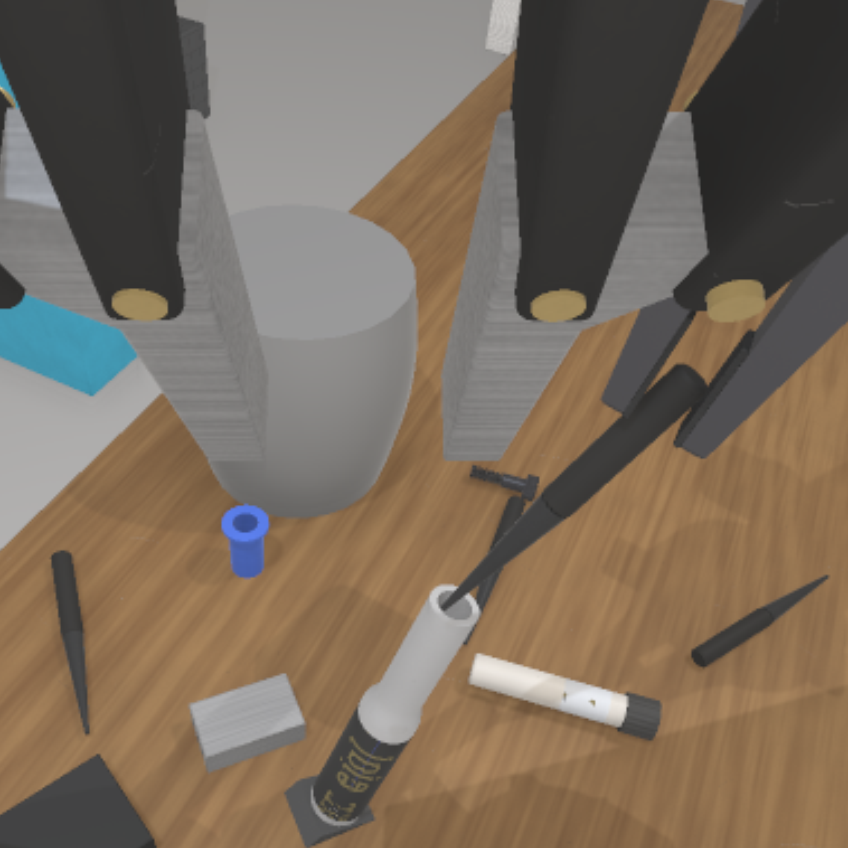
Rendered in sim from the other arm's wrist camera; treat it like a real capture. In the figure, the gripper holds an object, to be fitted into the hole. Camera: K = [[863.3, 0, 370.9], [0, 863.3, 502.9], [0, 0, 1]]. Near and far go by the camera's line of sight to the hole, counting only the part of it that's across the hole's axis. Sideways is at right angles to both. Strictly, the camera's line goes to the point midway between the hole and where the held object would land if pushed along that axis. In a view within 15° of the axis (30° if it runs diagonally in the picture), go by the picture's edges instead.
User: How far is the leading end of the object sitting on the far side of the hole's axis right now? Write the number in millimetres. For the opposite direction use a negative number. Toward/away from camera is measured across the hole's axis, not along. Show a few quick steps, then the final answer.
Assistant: Tip at [443, 608], hole at [454, 605]
Gap along the axis ≈ 10.6 mm
Pushed straight in, it lands at [430, 630]
Its miss has a component of 34.4 px towards the camera
Scale that way ≈ 2.27 px/mm
Offset = 34.4 / 2.27 = 15.2 mm
Final answer: -15.2
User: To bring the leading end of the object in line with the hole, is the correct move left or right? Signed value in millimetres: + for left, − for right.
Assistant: -2.5
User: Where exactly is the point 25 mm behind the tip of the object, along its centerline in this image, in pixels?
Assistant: [497, 558]
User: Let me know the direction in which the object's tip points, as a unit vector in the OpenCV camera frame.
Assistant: [-0.55, 0.62, 0.56]
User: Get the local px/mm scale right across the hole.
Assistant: 3.2
